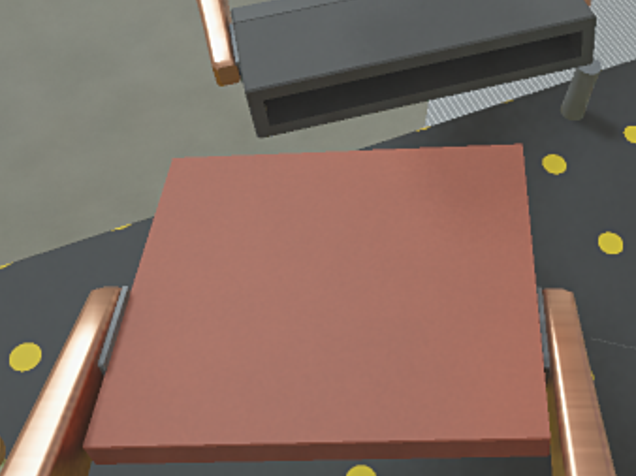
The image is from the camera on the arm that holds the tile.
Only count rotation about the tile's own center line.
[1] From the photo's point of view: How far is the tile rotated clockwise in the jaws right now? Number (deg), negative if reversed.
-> -3.2
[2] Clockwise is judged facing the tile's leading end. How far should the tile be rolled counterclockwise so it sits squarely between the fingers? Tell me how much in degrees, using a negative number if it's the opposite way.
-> 3.2
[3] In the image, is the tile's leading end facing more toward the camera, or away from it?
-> Away
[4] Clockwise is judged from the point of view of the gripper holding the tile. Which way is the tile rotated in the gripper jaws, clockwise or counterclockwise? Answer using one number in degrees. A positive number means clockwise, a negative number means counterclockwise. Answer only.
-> -3.2
